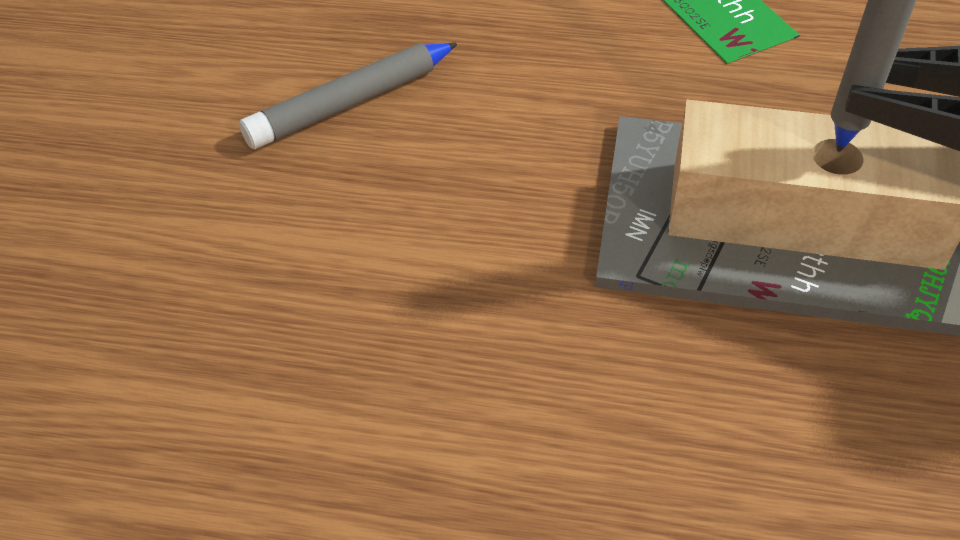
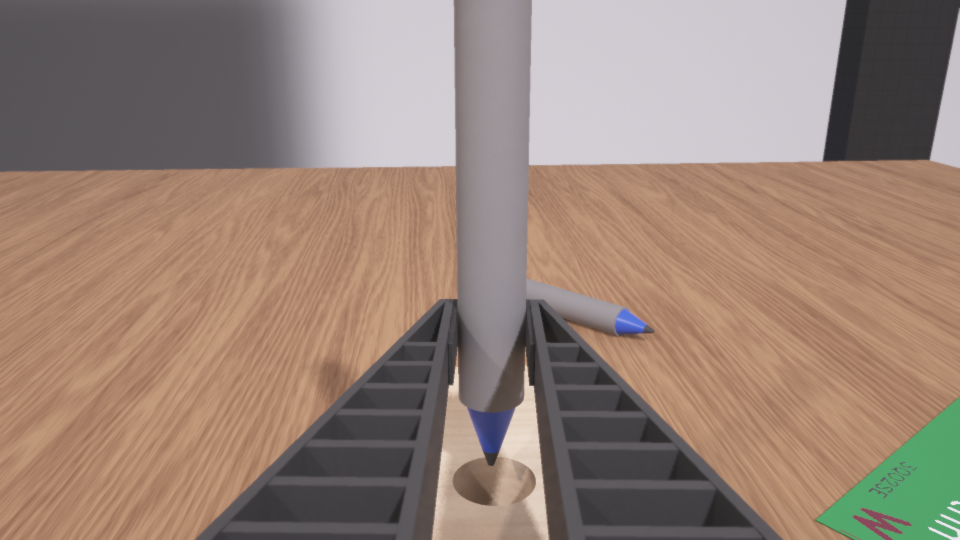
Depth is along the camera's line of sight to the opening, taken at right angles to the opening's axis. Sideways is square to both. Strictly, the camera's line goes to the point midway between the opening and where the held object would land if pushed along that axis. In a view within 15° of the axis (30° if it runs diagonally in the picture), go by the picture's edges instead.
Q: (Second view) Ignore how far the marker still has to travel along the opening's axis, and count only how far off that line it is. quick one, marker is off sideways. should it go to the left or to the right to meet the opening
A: to the right
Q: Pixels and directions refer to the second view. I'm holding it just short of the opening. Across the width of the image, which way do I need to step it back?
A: To the right.
